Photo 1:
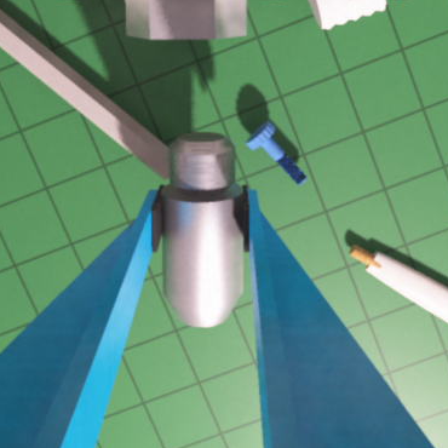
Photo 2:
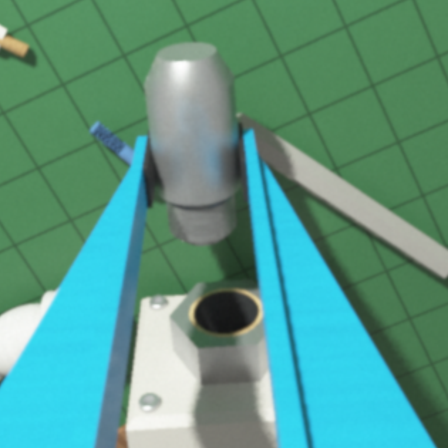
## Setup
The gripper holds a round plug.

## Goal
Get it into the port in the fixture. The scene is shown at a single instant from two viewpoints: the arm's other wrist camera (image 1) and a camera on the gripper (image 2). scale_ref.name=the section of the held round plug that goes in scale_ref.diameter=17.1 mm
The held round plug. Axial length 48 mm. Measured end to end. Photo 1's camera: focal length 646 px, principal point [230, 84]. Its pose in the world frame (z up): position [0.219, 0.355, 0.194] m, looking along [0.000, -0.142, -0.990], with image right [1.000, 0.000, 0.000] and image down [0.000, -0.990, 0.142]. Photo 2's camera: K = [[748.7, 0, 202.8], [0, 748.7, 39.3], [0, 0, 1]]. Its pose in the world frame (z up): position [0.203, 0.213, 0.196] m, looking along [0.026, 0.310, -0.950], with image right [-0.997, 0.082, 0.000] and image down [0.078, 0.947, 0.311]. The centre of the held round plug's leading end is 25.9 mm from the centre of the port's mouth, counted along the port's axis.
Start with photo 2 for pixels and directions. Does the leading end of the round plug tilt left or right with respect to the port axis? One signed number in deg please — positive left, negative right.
0

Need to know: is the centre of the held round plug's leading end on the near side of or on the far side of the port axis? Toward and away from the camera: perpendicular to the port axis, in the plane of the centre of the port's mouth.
near side

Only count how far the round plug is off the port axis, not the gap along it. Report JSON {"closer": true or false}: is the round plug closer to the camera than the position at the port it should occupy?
{"closer": true}
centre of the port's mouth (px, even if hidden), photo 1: [186, 35]
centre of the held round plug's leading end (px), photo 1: [201, 136]
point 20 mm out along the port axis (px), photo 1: [187, 113]
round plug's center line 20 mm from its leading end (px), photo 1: [202, 211]
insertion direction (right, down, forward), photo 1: [0.00, -0.99, -0.14]
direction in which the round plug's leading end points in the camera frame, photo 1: [0.00, -0.99, -0.14]
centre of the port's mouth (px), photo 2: [226, 311]
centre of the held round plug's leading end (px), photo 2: [203, 232]
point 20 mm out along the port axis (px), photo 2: [220, 246]
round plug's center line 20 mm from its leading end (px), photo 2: [196, 161]
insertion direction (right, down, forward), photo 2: [0.08, 0.95, 0.31]
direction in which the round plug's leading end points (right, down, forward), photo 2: [0.08, 0.95, 0.31]
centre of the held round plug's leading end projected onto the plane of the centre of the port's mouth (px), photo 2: [211, 317]
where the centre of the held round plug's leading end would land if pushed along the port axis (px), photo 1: [201, 36]

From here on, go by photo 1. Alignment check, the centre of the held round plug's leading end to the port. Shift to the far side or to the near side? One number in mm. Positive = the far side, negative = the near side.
2.2

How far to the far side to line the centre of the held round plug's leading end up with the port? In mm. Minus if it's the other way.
2.2
